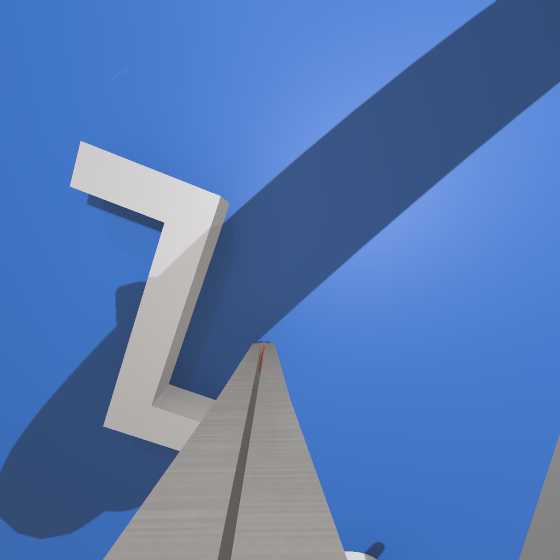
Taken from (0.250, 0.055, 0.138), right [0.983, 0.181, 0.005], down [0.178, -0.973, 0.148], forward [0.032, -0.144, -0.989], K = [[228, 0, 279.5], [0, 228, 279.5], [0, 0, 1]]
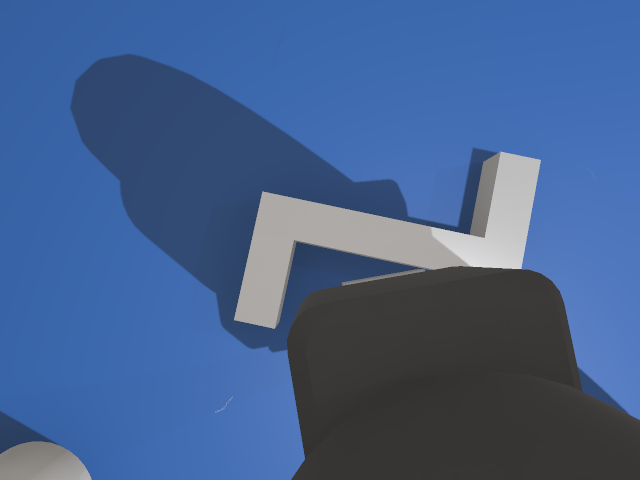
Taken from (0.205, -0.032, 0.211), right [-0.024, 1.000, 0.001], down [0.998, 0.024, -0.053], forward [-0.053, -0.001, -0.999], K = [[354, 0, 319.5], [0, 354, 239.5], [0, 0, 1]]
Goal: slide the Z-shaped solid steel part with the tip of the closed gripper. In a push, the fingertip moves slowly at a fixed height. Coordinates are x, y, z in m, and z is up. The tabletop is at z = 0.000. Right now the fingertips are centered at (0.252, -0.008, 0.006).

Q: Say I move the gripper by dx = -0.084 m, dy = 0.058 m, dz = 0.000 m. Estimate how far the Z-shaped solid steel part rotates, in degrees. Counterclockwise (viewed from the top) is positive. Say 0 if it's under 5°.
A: 27

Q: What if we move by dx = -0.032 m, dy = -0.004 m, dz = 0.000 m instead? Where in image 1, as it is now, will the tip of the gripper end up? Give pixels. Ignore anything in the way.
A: (210, 346)

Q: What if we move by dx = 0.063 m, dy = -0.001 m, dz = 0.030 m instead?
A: (387, 399)

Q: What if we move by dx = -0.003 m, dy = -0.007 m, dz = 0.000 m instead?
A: (257, 358)

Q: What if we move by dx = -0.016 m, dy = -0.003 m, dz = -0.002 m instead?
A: (238, 347)
